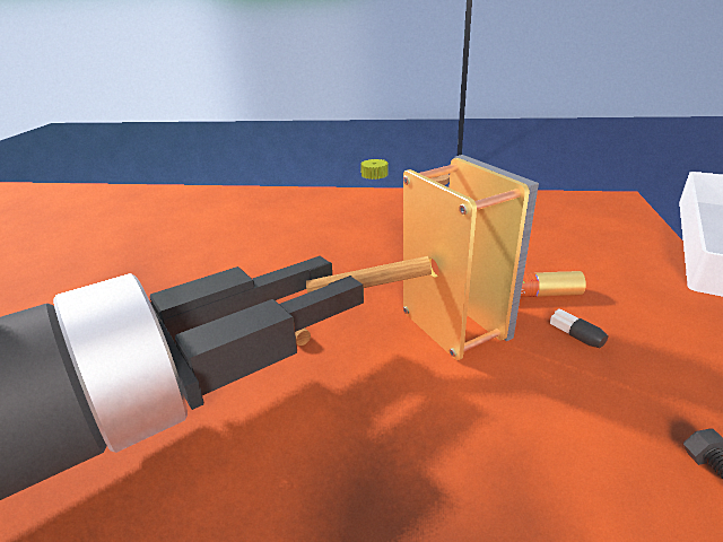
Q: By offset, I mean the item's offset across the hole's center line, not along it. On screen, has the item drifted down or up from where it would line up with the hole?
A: Up
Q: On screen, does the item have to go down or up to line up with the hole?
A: Down
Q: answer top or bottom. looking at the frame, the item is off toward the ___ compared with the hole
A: top
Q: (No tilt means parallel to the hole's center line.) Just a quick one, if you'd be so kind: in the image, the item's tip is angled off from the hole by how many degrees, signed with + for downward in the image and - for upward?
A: +7.7°
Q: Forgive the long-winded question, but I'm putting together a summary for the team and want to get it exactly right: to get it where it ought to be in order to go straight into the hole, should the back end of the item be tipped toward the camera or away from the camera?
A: Toward
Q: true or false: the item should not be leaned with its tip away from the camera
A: false
